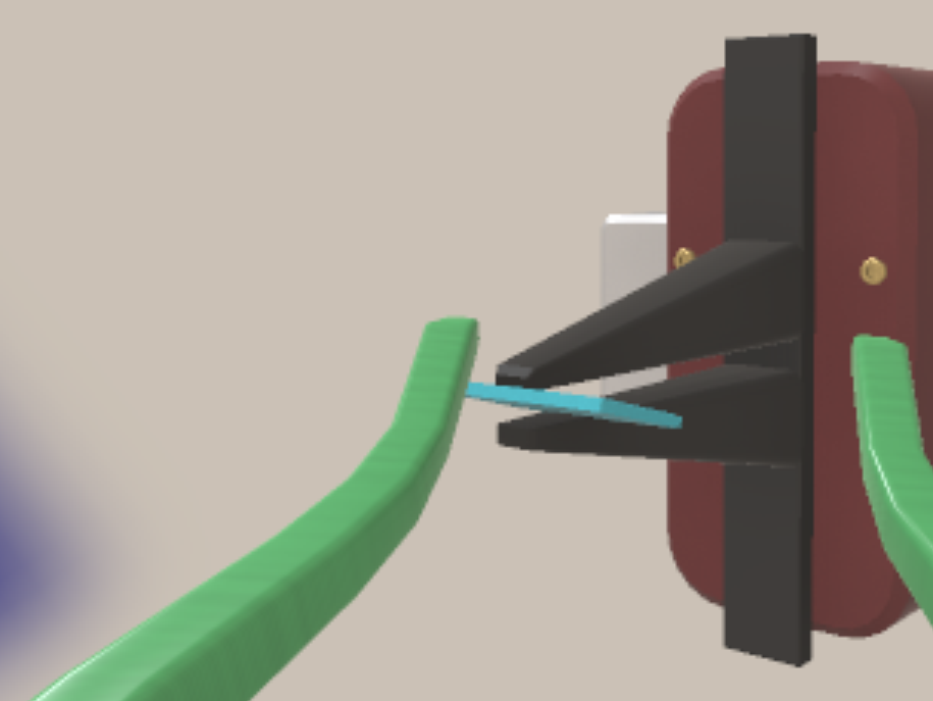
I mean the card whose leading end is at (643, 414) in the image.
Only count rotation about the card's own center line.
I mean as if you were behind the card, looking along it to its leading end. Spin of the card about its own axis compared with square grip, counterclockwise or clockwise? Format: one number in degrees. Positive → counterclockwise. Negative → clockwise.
16
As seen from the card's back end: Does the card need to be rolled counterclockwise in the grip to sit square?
no
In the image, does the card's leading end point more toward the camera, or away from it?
toward
